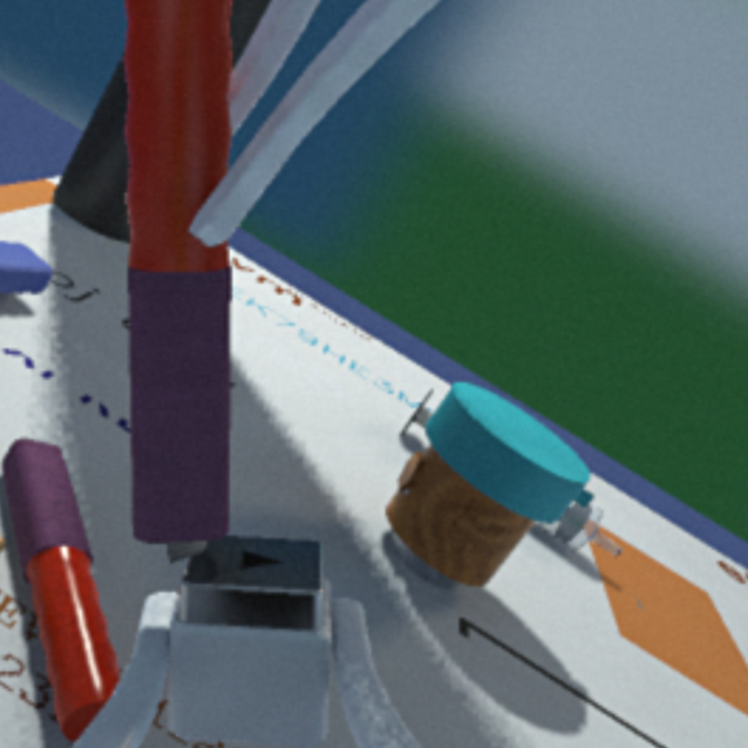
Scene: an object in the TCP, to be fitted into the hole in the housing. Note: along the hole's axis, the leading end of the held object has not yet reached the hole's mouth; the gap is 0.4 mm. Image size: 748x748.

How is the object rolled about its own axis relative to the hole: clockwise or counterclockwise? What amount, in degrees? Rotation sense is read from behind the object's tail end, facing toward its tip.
Can't tell exactly from this view: probably between 7° clockwise and 22° counterclockwise. I'd look again from closer, or from another side.
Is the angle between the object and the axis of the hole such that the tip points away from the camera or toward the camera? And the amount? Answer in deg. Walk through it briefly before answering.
If it were straight, the object would be seen about 67° from end-on
It's seen about 62° from end-on
Its tail end leans 67 - 62 = 5° toward the camera, so its tip points away from the camera
So: away, 5°
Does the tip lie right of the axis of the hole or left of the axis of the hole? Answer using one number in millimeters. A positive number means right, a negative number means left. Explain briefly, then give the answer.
Tip at [180, 553], hole at [255, 560]
Gap along the axis ≈ 0.4 mm
Pushed straight in, it lands at [180, 556]
Its miss has a component of 75.3 px left
Scale that way ≈ 6.46 px/mm
Offset = 75.3 / 6.46 = 11.7 mm
So: -11.7
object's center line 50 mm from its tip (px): [179, 232]
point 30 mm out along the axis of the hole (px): [261, 370]
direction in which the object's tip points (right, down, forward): [-0.02, 0.97, 0.24]
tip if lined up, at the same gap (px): [255, 557]
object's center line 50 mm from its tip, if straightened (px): [186, 230]
